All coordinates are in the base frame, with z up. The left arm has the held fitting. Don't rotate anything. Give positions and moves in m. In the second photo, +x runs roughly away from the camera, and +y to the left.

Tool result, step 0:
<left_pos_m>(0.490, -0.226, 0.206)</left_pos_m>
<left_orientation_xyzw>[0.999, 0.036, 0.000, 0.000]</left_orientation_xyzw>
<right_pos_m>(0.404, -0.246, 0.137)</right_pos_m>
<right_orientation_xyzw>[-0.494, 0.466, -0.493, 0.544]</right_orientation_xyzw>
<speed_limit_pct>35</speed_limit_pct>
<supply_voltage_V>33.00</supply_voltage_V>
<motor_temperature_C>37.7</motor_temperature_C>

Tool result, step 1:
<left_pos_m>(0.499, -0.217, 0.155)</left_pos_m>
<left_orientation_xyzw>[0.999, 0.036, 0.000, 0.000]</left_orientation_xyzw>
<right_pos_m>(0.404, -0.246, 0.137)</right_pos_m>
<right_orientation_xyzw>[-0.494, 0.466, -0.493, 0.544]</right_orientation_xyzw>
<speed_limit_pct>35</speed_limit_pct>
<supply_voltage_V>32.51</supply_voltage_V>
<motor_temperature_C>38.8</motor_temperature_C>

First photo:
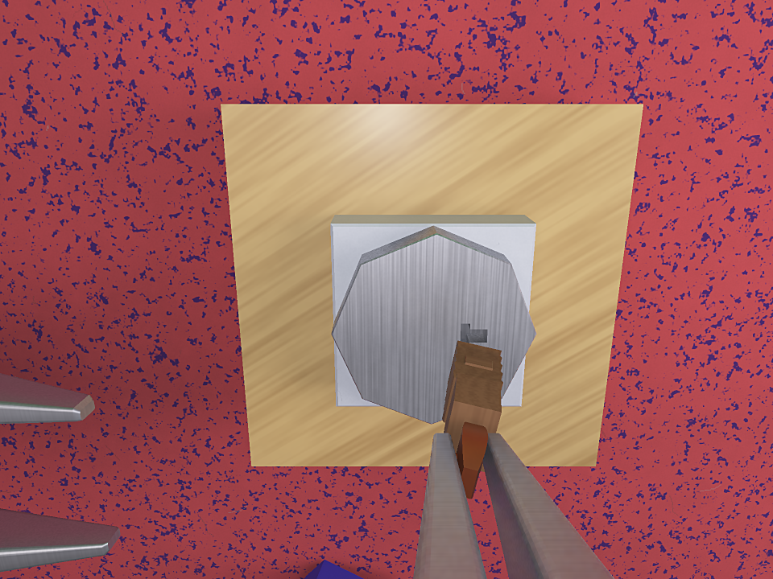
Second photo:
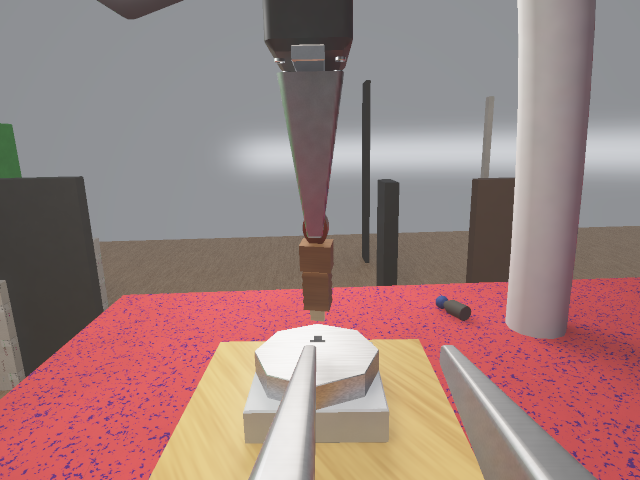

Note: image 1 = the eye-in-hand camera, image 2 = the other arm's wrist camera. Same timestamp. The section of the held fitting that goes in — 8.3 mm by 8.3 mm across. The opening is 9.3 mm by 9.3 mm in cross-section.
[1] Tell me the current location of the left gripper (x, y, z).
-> (0.499, -0.217, 0.155)
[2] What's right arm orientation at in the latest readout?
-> [-0.494, 0.466, -0.493, 0.544]
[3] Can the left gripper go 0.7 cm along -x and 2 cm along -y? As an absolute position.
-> (0.492, -0.237, 0.155)
